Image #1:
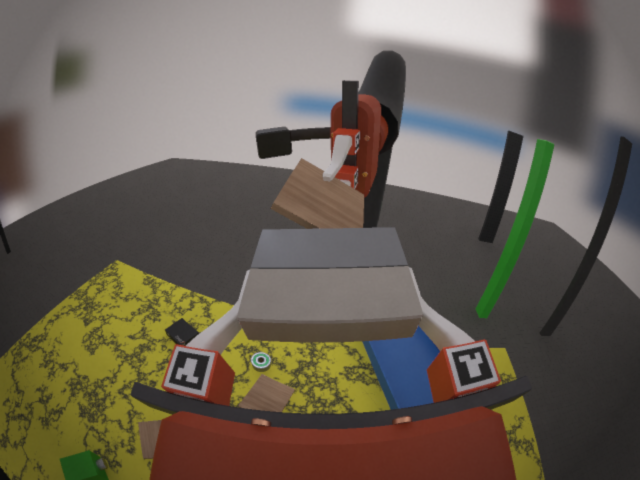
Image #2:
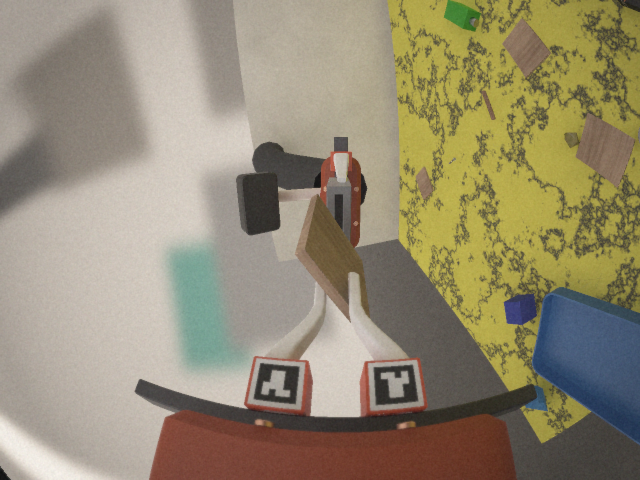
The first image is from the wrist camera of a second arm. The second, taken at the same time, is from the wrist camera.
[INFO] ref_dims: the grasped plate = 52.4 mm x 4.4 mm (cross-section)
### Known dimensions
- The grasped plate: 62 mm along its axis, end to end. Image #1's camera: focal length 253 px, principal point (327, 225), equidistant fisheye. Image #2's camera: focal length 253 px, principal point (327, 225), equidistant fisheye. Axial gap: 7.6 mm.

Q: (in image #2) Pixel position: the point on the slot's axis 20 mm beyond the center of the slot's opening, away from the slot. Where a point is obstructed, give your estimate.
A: (338, 247)
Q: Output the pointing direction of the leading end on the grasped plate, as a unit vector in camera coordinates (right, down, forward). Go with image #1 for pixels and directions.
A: [-0.13, 0.58, -0.80]
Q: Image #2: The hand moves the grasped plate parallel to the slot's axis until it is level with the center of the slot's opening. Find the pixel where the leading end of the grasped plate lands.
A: (338, 227)
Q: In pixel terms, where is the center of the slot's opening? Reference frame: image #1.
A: (328, 240)
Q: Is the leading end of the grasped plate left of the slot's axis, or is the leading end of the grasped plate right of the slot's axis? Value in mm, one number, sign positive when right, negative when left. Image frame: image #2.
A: -0.2
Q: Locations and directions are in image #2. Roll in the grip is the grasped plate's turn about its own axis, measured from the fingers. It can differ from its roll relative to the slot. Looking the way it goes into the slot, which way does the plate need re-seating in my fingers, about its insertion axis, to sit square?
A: Clockwise
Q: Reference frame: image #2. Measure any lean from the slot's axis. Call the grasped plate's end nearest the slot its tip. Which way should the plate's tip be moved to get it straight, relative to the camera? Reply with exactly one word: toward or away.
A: away
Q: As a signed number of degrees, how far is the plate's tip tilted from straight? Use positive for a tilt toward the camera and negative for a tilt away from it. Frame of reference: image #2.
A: +8.1°
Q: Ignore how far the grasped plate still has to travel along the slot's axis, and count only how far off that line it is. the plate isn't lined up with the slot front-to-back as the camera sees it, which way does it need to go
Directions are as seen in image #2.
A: back, away from the camera
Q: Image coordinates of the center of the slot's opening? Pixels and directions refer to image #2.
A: (338, 235)
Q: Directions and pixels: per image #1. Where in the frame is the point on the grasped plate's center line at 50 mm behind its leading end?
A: (329, 186)
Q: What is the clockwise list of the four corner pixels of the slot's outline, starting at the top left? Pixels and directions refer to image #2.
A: (334, 194), (343, 194), (342, 272), (334, 272)
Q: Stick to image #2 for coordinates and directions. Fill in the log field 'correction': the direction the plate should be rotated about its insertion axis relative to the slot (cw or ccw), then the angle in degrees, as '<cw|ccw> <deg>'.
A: cw 31.2
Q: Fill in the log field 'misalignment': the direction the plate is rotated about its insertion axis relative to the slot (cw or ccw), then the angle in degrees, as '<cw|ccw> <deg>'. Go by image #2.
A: ccw 31.2
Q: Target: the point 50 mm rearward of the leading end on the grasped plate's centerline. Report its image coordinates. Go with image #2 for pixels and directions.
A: (338, 282)
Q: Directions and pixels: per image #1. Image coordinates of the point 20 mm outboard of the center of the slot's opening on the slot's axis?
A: (328, 217)
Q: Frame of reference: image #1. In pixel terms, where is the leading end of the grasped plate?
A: (317, 230)
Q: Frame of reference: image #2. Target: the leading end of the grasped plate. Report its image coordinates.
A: (338, 230)
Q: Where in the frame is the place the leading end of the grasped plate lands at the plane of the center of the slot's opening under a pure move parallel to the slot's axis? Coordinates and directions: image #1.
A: (316, 240)
